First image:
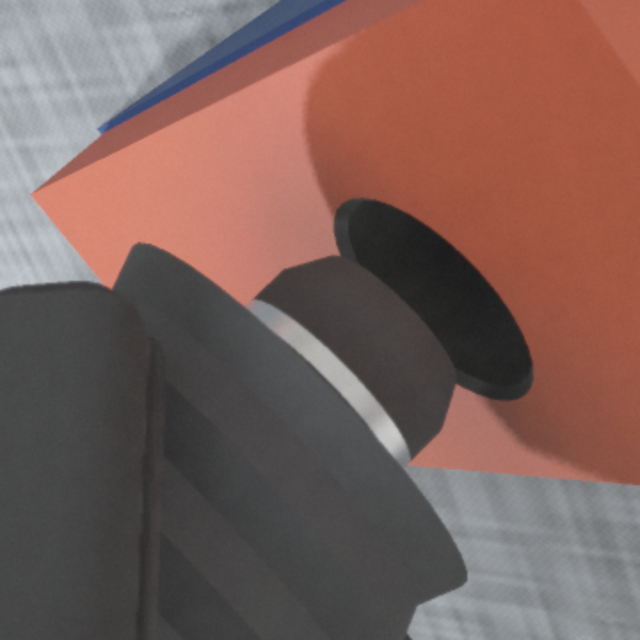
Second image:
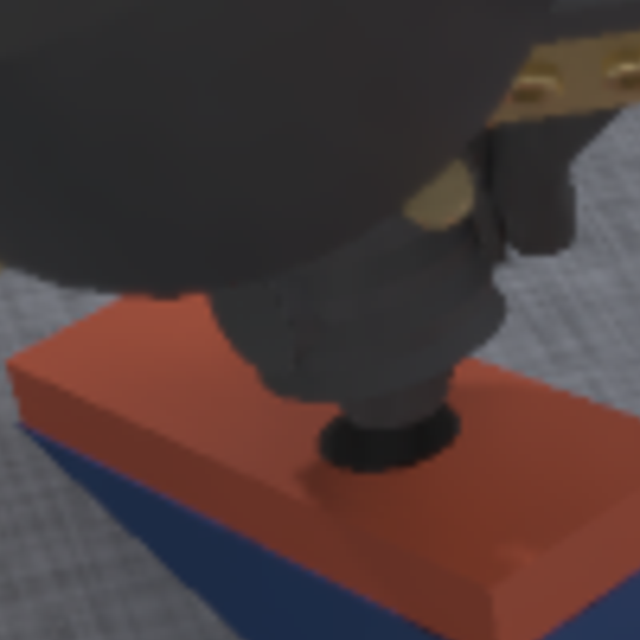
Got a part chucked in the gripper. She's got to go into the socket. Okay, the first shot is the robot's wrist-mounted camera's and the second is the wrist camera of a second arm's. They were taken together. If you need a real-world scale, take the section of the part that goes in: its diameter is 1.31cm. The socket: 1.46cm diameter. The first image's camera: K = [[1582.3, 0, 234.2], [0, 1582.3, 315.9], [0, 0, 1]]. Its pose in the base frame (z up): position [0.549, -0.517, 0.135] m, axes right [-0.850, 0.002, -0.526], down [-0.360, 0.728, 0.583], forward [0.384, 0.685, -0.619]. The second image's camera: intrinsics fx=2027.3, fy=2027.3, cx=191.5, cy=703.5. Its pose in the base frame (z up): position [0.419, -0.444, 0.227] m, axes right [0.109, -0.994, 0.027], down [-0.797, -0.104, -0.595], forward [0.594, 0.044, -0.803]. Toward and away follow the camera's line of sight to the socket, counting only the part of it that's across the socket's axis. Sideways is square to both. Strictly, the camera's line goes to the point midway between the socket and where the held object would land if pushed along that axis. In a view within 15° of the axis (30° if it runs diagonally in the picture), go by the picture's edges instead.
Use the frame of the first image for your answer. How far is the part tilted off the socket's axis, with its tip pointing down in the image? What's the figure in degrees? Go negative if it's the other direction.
-1

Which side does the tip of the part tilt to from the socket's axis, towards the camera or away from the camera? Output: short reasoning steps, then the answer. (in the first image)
If it were straight, the part would be seen about 68° from end-on
It's seen about 75° from end-on
Its tail end leans 75 - 68 = 7° away from the camera, so its tip points towards the camera
Final answer: Towards

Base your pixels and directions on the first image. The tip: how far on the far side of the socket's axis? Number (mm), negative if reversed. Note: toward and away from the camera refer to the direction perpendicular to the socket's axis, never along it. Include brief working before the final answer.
The first image: tip at [390, 321], socket at [429, 301]
The second image: tip at [399, 404], socket at [388, 433]
Let g be the gap along the axis, d the offset away from the first image's camera, and s the offset downward in the first image
s ≈ -0.8 mm
In the first image it looks 2.5 mm out along the axis: 0.92 g + 0.39 d = 2.5
In the second image it looks 1.7 mm across the axis (right is positive): -0.81 d - 0.58 s = 1.7
Solving: g = 3.4 mm, d = -1.5 mm
Final answer: -1.5
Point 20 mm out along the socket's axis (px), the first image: [194, 528]
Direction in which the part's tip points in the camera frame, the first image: [0.71, -0.68, 0.19]
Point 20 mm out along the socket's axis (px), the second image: [359, 266]
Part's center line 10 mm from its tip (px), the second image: [376, 321]
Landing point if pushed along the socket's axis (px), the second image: [404, 431]
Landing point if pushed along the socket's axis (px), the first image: [428, 285]
